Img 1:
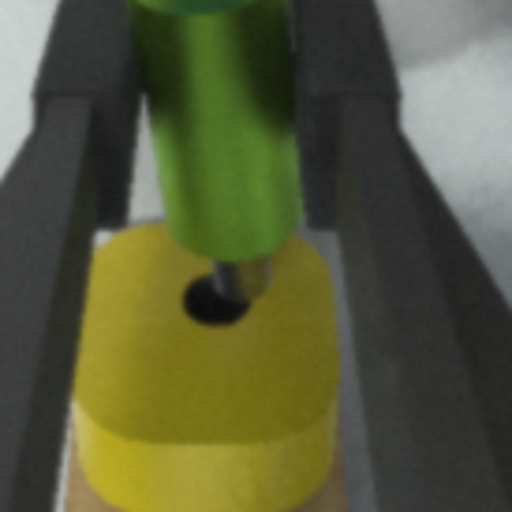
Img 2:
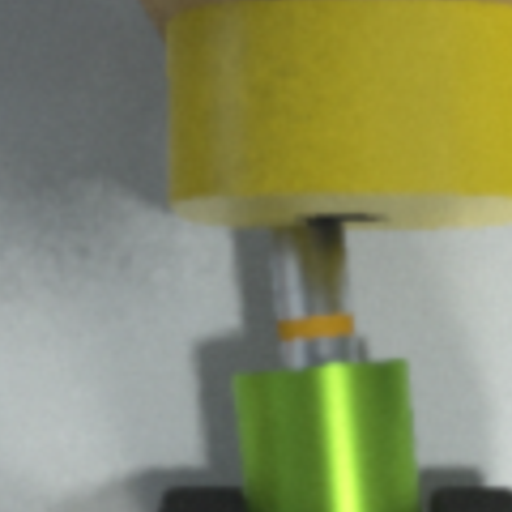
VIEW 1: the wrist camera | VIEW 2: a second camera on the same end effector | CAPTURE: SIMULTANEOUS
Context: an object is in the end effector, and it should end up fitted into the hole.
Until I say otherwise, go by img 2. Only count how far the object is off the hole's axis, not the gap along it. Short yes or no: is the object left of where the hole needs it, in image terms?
Yes
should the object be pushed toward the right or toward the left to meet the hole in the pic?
toward the right
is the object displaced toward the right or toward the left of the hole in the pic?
toward the left
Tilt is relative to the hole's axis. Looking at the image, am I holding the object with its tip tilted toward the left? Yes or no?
Yes
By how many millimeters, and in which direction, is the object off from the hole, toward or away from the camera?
2.0 mm away from the camera
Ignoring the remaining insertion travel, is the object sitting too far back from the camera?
Yes.
